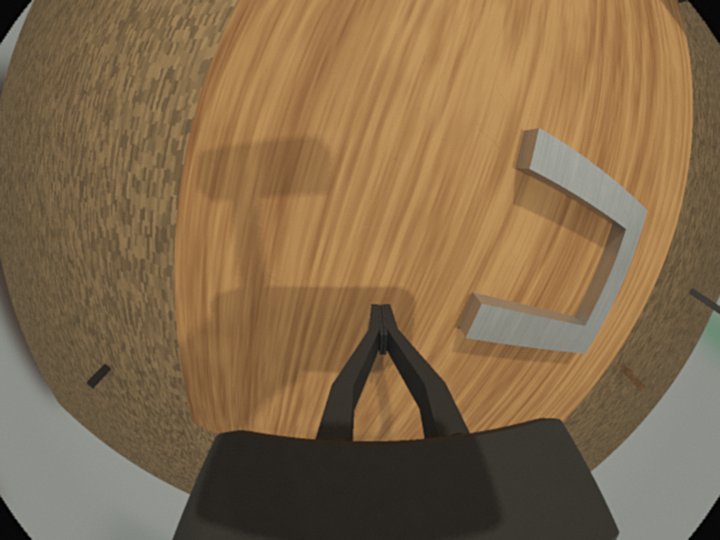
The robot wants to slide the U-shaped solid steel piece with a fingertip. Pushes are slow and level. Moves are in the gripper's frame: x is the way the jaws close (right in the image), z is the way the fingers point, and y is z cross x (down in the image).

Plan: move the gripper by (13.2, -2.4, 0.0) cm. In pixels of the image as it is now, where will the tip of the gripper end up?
(552, 278)

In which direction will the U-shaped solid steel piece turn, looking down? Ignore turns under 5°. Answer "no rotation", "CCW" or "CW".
no rotation
